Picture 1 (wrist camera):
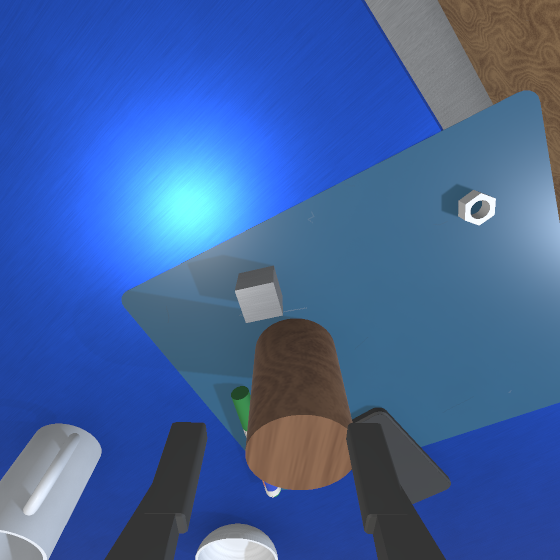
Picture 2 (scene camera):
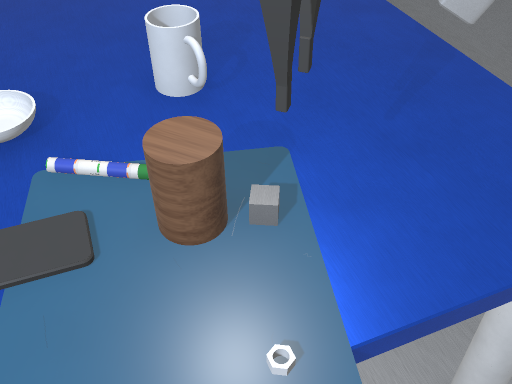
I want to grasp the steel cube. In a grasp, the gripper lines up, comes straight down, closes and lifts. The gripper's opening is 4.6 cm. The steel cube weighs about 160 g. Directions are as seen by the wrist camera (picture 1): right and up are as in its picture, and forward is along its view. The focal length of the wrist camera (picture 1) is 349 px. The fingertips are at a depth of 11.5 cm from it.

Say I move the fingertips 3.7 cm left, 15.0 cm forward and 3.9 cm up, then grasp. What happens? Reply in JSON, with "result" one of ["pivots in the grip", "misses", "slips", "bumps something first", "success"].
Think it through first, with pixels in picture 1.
Open fingertips: [199, 293] and [260, 293]
Their height above the table: 0.5 cm
Way in: a finger hits the steel cube at [273, 304].
Answer: {"result": "bumps something first"}
